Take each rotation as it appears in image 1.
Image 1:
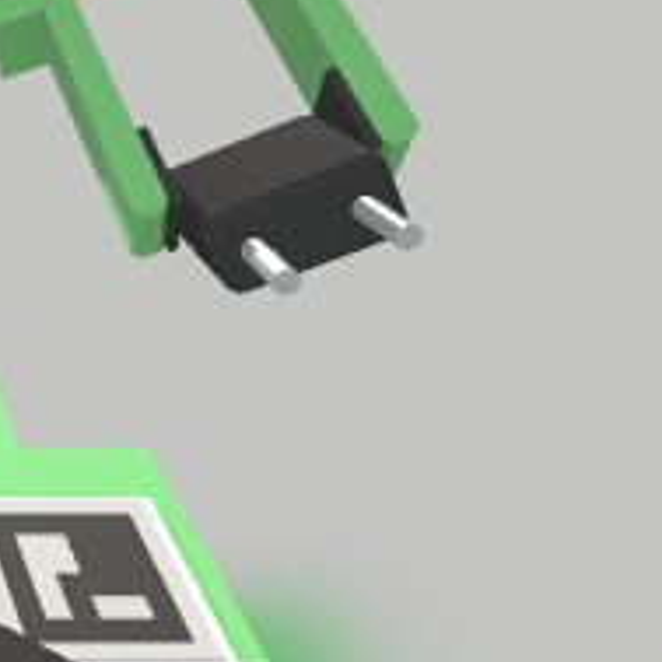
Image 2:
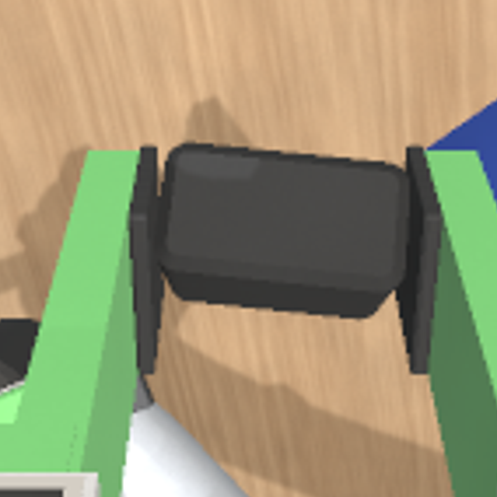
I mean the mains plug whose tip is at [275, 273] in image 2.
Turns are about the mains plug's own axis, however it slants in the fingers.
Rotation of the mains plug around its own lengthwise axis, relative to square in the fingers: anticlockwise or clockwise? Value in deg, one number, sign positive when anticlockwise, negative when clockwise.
6
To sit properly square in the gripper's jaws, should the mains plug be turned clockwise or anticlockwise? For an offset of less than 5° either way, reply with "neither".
clockwise
